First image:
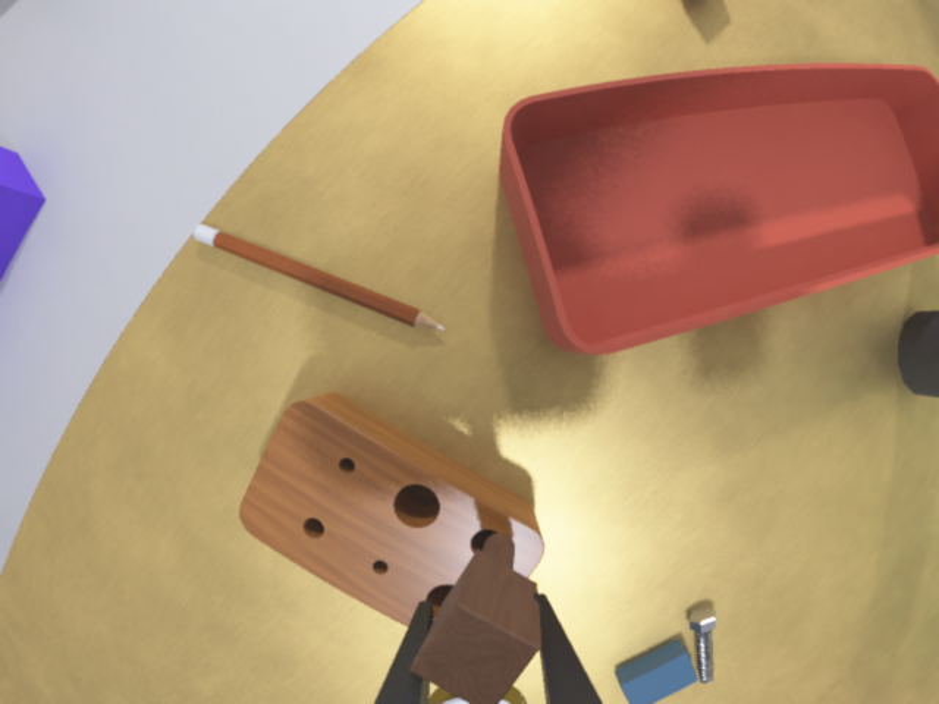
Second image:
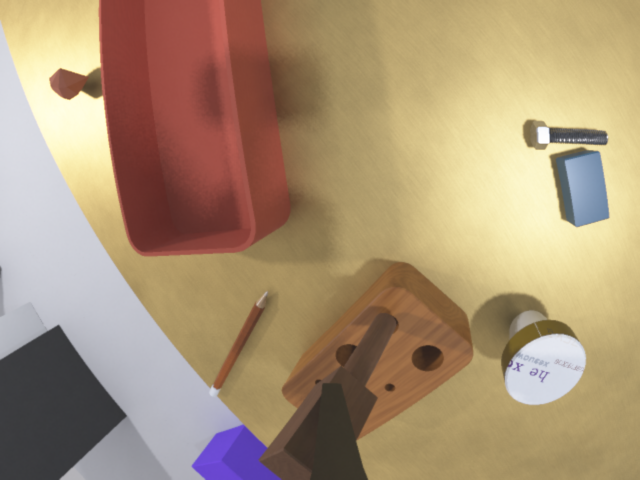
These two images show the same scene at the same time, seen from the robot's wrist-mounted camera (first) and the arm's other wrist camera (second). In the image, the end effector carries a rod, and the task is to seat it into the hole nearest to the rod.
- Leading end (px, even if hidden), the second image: (386, 321)
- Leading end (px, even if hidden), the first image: (499, 547)
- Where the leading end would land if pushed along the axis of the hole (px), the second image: (387, 316)
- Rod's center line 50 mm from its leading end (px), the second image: (344, 393)
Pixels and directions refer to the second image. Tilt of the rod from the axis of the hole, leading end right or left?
Right
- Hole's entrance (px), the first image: (486, 544)
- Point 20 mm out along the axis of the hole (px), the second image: (380, 347)
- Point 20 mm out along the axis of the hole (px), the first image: (487, 568)
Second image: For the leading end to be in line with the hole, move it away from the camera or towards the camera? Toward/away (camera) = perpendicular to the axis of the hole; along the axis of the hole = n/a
Away
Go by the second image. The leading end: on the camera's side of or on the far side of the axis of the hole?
Camera's side
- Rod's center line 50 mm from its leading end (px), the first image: (489, 595)
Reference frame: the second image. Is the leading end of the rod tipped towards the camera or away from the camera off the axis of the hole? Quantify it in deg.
Towards, 5°
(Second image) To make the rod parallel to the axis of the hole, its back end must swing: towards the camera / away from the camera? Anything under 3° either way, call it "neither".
Towards
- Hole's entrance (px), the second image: (386, 324)
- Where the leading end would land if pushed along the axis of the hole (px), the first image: (499, 542)
